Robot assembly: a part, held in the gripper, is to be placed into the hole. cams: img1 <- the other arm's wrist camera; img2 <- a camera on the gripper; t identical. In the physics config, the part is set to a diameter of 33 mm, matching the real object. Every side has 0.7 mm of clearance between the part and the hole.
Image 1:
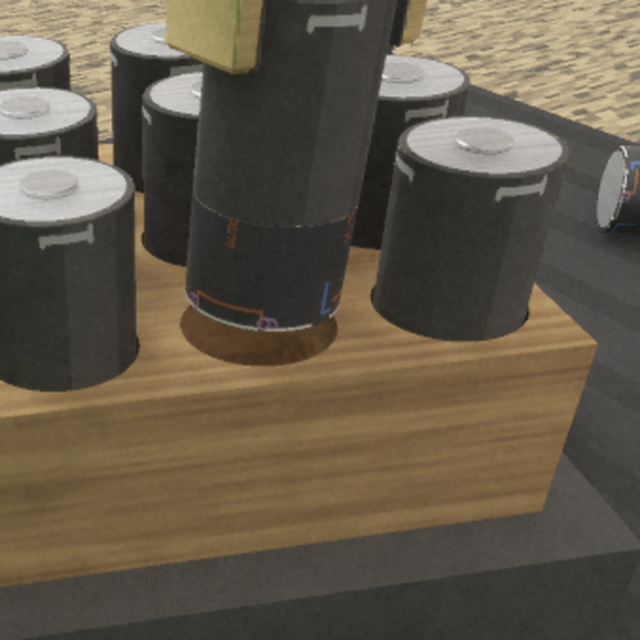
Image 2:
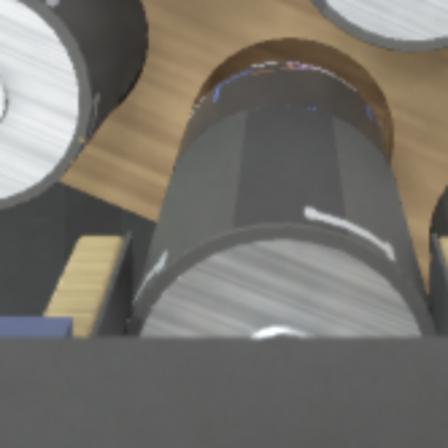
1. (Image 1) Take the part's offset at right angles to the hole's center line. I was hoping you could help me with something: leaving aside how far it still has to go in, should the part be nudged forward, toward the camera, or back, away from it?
back
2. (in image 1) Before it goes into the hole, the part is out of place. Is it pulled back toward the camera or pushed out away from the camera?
Pulled back
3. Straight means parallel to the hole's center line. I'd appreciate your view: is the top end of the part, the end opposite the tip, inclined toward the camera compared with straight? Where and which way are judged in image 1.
No
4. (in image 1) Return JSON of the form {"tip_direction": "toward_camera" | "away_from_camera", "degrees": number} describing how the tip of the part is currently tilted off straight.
{"tip_direction": "toward_camera", "degrees": 2}
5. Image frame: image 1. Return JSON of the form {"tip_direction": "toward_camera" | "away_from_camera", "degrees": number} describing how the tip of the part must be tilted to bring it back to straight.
{"tip_direction": "away_from_camera", "degrees": 2}
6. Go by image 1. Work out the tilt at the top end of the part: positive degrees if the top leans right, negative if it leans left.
+3°
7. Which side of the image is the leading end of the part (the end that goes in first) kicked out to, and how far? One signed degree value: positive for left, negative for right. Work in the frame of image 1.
3°
